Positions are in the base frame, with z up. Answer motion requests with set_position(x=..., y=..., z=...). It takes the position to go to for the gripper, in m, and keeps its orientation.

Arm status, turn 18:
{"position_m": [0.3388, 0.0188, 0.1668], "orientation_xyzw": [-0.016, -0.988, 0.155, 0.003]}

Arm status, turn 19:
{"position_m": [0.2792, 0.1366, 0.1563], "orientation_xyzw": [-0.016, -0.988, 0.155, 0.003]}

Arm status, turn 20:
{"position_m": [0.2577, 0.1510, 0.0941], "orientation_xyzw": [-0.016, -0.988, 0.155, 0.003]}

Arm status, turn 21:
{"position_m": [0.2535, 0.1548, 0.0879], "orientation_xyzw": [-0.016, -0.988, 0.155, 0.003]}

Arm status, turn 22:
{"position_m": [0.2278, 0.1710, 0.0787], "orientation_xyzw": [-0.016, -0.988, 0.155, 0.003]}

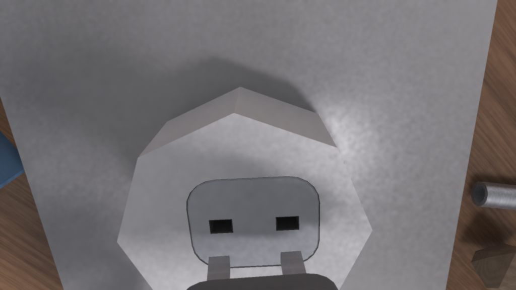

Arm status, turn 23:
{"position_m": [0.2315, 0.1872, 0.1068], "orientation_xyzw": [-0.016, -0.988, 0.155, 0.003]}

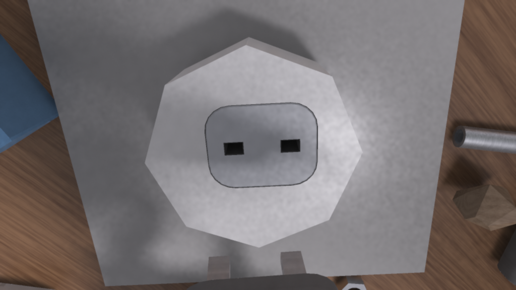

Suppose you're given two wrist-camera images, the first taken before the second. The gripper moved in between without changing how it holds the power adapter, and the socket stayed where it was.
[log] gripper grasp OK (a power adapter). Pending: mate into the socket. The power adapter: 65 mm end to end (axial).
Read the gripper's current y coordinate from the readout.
0.1872 m
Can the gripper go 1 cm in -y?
set_position(x=0.2315, y=0.1772, z=0.1068)
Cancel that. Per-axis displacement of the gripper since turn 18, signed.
[-0.1073, 0.1684, -0.0600]
